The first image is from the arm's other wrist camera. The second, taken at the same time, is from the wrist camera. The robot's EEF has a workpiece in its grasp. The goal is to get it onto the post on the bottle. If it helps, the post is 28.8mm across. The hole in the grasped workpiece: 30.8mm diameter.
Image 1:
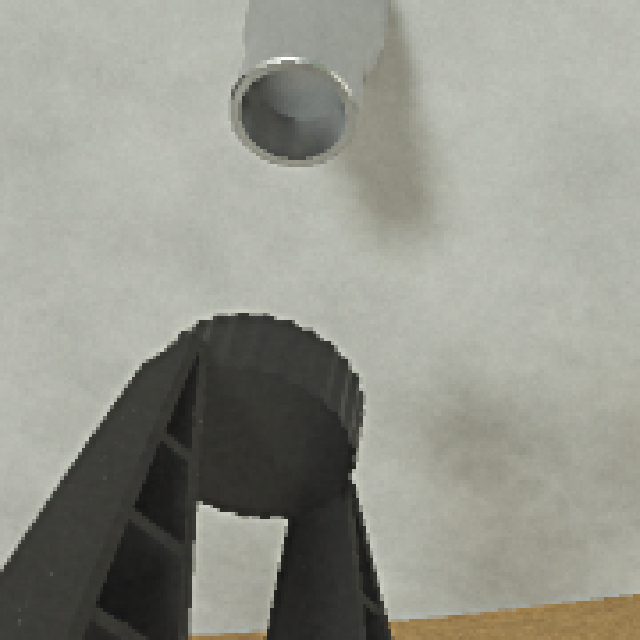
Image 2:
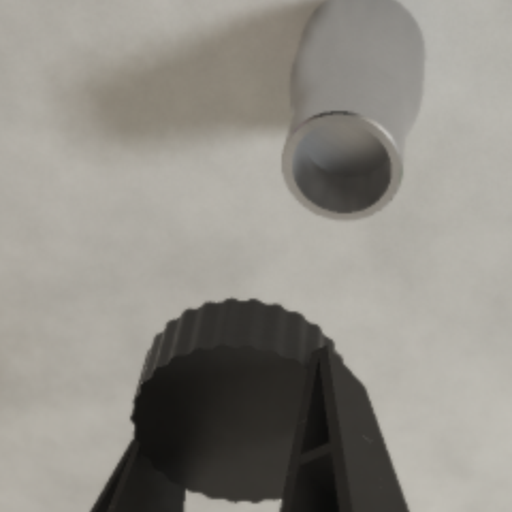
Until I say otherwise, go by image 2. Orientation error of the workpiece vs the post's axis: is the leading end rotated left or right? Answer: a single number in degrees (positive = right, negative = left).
-4.0
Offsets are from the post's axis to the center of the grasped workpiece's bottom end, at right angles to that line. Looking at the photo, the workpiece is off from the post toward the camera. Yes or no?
No
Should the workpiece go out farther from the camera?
No
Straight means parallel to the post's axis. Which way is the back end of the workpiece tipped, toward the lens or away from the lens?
Toward the lens
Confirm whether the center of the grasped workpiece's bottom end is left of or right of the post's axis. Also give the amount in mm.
9.6 mm left
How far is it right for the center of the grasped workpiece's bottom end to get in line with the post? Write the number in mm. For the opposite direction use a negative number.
9.6
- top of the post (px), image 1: [292, 115]
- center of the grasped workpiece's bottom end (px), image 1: [260, 394]
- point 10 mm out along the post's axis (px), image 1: [286, 140]
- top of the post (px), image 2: [341, 169]
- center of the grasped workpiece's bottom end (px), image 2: [246, 381]
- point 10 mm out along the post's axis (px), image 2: [337, 191]
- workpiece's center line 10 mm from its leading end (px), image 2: [241, 419]
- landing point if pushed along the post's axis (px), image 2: [298, 177]
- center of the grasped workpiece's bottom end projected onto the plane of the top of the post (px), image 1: [307, 155]
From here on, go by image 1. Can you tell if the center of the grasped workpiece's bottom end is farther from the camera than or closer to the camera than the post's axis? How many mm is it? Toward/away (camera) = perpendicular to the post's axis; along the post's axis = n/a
9.5 mm farther
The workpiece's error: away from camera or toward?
Away from the camera.
